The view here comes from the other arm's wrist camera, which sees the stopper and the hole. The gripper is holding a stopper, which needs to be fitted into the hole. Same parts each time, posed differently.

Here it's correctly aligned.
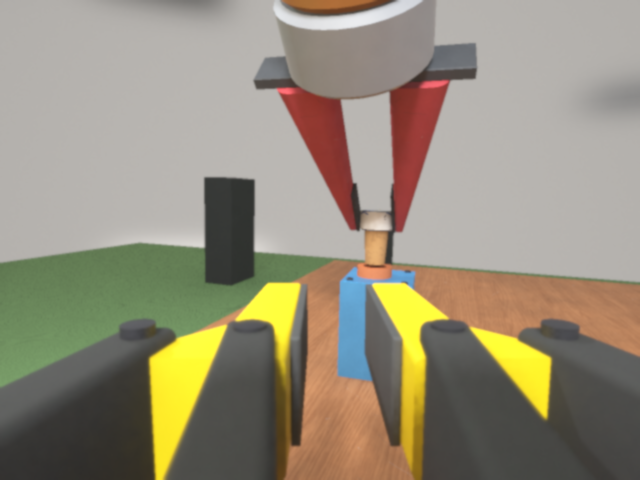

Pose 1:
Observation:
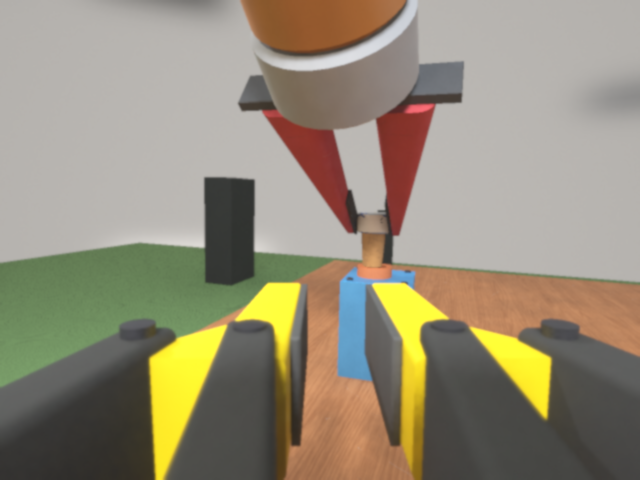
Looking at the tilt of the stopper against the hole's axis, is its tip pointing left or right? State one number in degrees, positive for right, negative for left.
0
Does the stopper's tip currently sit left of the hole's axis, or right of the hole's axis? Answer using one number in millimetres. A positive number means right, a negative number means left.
-2
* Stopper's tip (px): (372, 265)
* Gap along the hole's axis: 0 mm
